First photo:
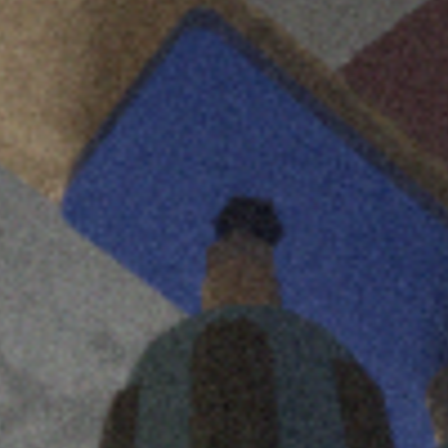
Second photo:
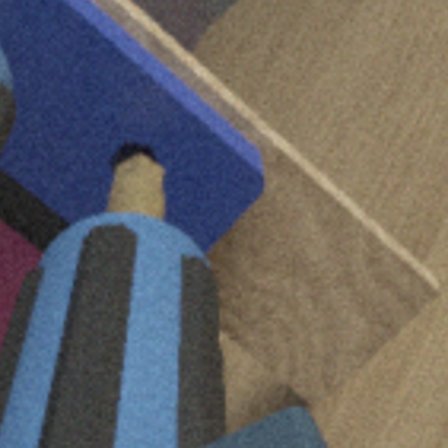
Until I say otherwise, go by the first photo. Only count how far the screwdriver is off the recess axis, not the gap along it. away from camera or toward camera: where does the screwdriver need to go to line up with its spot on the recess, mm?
toward camera, 1.0 mm
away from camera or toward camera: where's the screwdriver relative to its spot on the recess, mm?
away from camera, 1.0 mm
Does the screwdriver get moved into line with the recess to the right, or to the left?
right
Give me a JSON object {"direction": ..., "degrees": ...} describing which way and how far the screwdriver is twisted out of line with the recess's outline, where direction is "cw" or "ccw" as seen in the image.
{"direction": "cw", "degrees": 21}
